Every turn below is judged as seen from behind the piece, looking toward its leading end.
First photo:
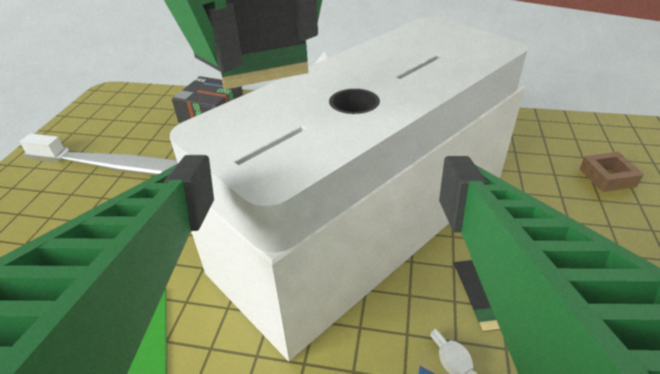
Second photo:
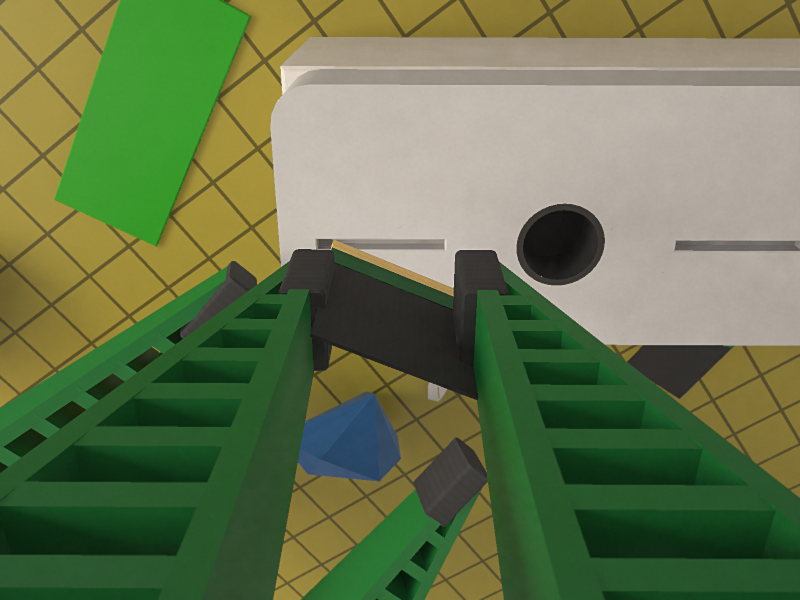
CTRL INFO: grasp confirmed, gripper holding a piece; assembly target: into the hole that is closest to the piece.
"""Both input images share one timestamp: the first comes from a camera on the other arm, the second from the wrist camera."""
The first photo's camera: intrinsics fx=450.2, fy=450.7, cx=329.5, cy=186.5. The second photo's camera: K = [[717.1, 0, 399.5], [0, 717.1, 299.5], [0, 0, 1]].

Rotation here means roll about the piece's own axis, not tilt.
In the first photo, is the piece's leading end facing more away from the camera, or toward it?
away
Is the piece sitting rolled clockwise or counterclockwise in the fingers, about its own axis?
clockwise
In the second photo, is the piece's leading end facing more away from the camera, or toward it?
away
